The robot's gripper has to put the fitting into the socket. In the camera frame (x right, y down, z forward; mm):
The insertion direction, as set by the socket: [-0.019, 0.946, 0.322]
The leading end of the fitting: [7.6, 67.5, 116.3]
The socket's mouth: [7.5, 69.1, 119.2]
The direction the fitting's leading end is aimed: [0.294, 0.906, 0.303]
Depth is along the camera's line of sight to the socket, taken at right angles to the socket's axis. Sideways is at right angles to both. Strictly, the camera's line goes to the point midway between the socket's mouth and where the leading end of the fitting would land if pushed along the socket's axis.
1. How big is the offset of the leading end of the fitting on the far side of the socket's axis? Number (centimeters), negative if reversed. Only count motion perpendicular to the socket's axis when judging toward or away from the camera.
-0.23
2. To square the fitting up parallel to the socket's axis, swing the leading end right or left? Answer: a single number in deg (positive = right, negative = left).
-18
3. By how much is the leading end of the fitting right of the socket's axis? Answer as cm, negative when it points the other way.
0.02
